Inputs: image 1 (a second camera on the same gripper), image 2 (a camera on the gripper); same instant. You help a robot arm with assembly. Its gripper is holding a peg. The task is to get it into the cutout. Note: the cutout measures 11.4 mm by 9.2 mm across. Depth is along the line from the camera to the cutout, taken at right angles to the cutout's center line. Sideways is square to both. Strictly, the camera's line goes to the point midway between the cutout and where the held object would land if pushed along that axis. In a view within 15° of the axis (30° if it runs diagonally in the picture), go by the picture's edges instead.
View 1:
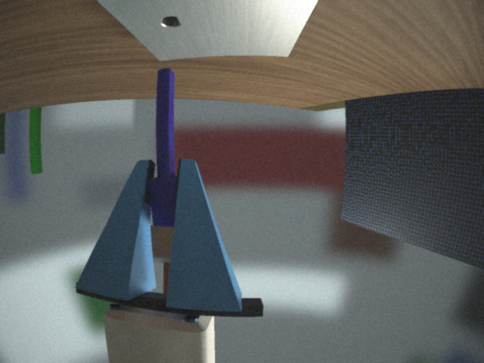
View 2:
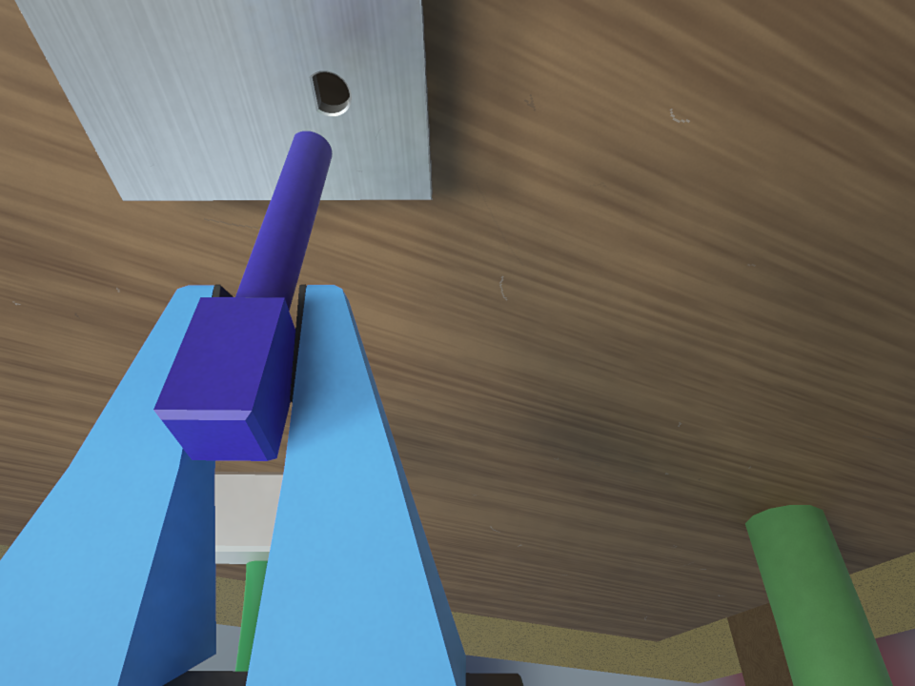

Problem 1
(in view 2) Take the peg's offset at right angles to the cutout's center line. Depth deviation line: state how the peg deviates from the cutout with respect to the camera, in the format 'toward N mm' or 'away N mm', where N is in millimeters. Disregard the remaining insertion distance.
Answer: toward 1 mm

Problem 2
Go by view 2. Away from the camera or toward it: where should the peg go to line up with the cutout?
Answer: Away from it
